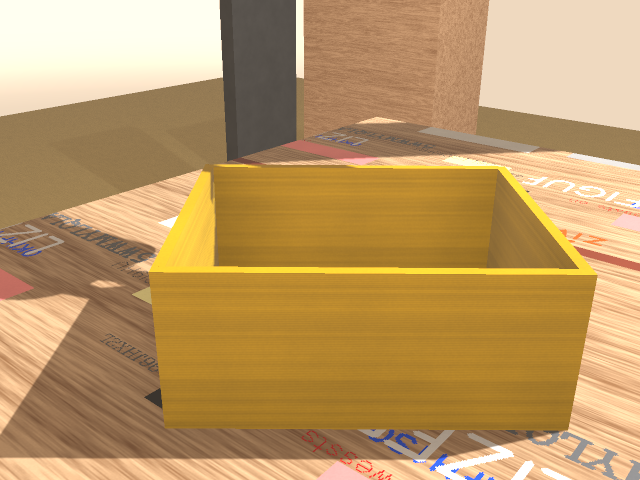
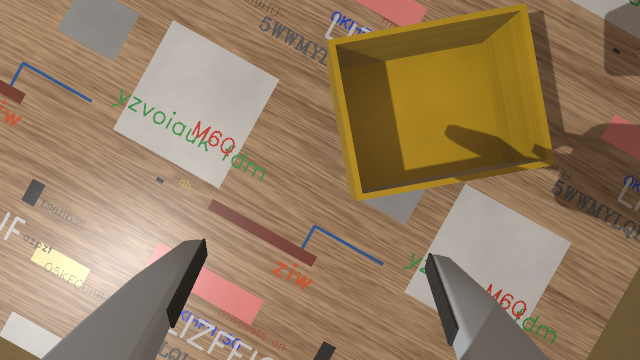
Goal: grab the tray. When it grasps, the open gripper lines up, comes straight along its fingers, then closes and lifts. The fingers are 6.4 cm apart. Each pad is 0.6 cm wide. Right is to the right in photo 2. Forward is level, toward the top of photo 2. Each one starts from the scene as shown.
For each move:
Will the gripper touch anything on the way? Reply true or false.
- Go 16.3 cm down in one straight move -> false
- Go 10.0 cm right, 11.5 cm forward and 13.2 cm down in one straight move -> true
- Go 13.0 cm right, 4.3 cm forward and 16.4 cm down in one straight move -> true
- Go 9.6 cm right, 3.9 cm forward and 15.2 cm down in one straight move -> true
